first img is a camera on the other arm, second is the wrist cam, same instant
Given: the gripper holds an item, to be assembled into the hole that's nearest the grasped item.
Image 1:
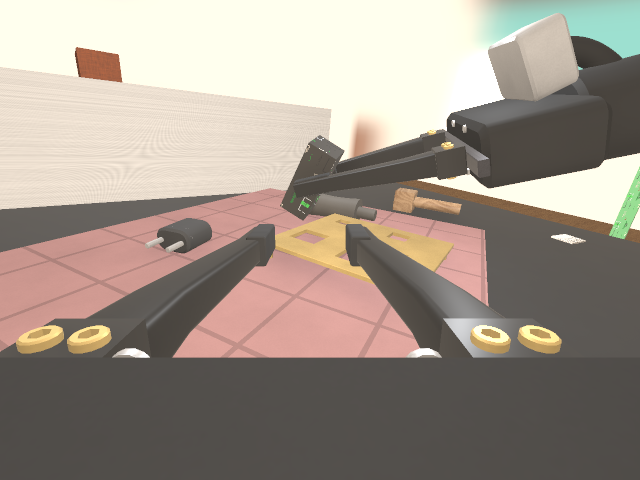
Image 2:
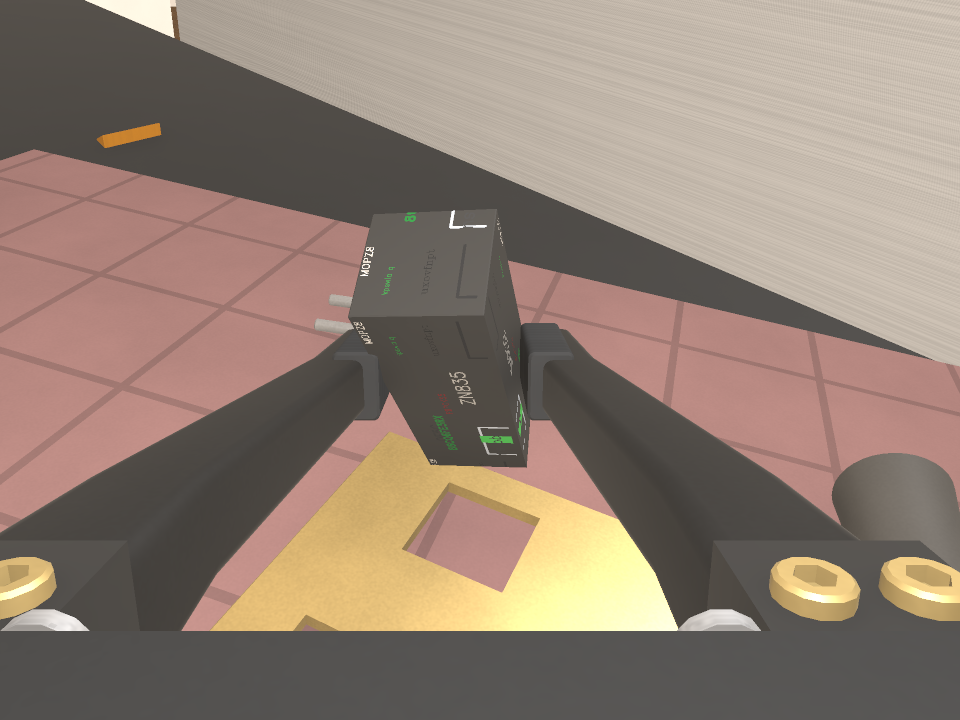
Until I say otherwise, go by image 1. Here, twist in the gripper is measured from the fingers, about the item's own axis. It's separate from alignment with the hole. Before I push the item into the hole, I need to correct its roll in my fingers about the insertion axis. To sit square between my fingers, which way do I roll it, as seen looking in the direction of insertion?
Counterclockwise
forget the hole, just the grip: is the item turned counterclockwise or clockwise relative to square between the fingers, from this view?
clockwise
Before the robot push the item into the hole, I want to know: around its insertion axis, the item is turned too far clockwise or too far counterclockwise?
Too far counterclockwise
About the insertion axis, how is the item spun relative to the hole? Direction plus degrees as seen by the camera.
CCW 17°
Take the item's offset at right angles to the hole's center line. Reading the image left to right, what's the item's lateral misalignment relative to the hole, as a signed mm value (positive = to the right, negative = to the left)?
-13.2 mm
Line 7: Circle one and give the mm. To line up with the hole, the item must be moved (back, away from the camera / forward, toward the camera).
Forward, toward the camera, 2.3 mm
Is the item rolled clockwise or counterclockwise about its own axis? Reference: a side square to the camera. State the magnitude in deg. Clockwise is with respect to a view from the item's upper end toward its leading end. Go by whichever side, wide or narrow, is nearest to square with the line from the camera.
9° clockwise
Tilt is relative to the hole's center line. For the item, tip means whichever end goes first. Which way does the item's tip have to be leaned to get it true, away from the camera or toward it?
Toward
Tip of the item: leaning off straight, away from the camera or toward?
Away
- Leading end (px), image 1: (296, 207)
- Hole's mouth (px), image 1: (309, 236)
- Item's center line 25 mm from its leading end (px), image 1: (308, 185)
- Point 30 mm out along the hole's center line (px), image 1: (312, 203)
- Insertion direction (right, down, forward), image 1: [-0.08, 0.93, 0.35]
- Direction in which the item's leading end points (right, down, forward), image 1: [-0.42, 0.68, 0.61]
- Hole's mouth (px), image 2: (473, 533)
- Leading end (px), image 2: (483, 422)
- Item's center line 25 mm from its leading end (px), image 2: (464, 370)
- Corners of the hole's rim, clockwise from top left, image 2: (449, 482), (540, 518), (502, 592), (401, 549)
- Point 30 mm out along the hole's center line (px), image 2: (487, 441)
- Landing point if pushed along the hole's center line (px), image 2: (472, 494)
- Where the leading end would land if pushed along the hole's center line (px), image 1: (295, 234)
